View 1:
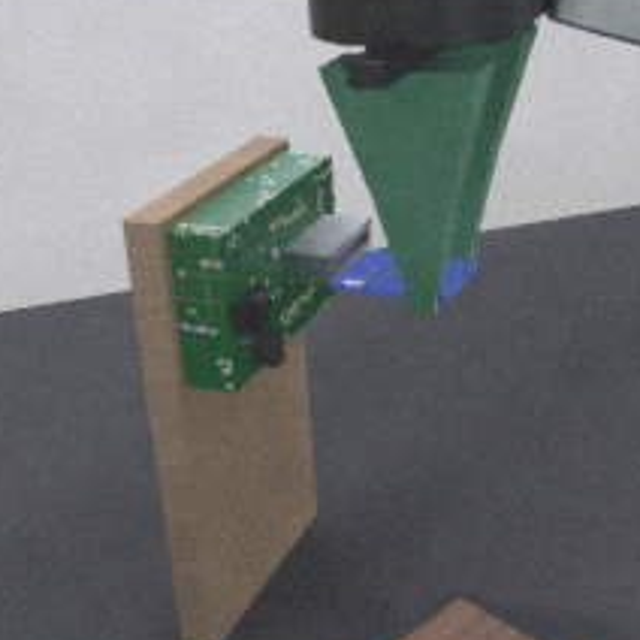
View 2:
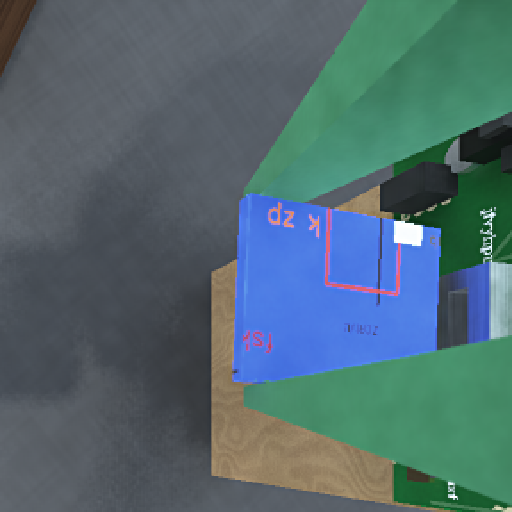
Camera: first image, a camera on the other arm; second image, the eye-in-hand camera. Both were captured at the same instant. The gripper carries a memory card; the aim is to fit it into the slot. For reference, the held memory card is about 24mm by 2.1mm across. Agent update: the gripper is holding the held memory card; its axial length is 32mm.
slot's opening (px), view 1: (351, 250)
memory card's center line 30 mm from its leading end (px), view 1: (455, 281)
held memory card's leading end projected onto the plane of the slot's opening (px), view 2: (447, 315)

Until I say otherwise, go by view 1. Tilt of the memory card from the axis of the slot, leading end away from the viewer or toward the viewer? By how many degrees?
away, 3°

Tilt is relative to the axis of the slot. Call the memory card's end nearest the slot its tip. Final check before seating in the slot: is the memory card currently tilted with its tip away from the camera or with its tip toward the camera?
It is tilted with its tip 3° away from the camera.
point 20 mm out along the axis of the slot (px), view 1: (420, 257)
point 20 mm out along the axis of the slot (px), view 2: (342, 372)
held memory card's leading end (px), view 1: (349, 269)
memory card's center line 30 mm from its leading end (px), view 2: (253, 290)
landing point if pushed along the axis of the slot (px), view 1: (338, 267)
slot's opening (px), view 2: (458, 375)
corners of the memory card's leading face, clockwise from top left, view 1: (329, 282), (367, 249), (368, 256), (330, 289)
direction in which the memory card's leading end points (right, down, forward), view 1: [-0.91, -0.12, 0.40]
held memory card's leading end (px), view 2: (430, 314)

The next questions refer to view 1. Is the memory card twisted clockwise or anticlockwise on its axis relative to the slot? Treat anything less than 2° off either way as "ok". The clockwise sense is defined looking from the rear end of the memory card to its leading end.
ok
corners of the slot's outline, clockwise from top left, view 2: (448, 292), (468, 287), (468, 462), (448, 460)

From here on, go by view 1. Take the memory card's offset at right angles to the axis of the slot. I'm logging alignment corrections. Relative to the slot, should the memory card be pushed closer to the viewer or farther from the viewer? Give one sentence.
It should be pushed farther from the viewer.

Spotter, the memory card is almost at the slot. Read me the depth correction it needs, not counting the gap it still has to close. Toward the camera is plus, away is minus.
-8 mm

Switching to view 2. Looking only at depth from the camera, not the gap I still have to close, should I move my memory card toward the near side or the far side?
Toward the near side.

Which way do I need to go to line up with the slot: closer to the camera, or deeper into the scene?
Closer to the camera.
